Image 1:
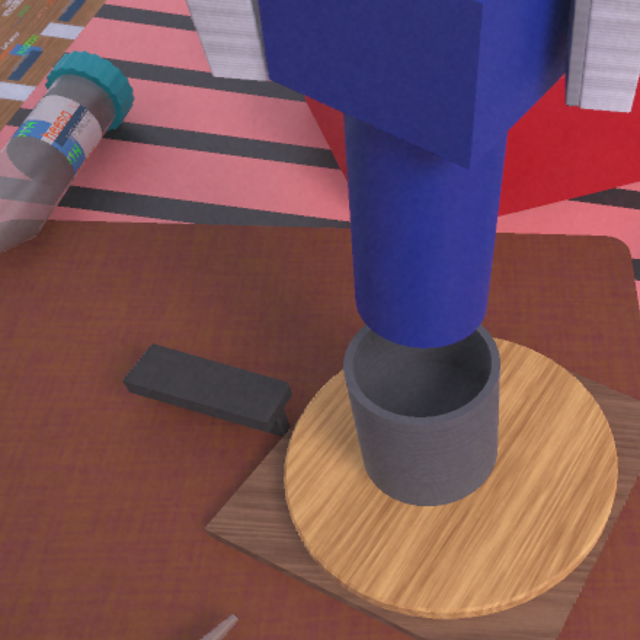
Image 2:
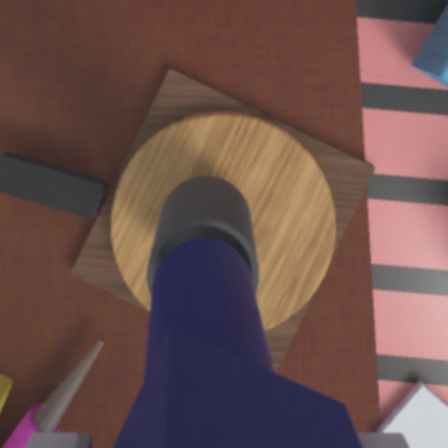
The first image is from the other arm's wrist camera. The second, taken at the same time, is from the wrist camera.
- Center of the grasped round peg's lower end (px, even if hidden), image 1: (422, 304)
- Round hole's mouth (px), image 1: (423, 361)
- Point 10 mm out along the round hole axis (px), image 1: (420, 336)
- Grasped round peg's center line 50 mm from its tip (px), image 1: (427, 126)
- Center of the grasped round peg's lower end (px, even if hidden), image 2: (201, 284)
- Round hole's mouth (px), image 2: (202, 275)
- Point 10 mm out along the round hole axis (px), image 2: (202, 292)
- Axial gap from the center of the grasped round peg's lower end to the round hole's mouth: 1.5 cm
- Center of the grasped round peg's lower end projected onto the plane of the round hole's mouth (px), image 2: (203, 259)
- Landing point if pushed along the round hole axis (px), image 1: (425, 344)

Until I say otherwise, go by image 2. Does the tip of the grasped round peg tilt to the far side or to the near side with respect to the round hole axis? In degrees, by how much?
Far side, 1°

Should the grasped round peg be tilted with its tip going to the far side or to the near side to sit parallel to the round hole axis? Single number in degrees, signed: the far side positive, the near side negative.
-1

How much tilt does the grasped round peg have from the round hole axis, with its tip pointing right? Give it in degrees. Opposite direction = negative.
-4

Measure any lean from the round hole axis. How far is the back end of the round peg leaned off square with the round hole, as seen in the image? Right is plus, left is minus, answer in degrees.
4°

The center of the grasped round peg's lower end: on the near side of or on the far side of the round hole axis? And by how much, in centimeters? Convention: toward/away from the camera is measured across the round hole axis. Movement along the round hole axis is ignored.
Near side, 0.6 cm

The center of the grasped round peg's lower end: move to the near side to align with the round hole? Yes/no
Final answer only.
No
